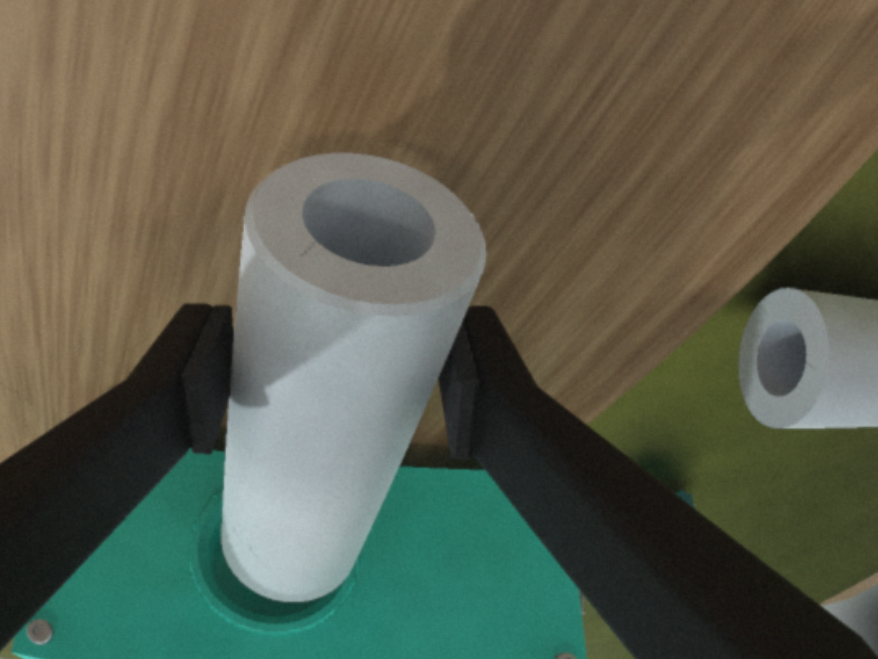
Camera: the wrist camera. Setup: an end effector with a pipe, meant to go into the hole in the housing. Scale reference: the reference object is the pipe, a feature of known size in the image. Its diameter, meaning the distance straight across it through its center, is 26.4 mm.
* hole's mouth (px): [273, 551]
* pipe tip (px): [289, 539]
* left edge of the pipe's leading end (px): [222, 528]
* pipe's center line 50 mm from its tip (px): [327, 388]
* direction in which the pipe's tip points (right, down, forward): [-0.20, 0.75, 0.63]
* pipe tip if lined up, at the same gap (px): [275, 538]
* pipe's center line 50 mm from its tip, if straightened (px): [308, 419]
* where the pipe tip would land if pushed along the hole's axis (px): [287, 552]
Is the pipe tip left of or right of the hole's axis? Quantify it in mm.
right, 3 mm
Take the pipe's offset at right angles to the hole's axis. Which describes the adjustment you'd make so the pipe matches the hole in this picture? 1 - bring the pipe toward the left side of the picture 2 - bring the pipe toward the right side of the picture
1
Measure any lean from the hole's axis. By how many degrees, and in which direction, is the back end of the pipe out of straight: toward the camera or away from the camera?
6.2°, away from the camera
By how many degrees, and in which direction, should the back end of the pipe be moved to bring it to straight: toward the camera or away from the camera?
6.2°, toward the camera
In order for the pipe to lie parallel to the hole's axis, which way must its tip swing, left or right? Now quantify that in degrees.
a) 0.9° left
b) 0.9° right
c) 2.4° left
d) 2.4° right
d
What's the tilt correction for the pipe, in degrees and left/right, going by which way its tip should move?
2.4° right
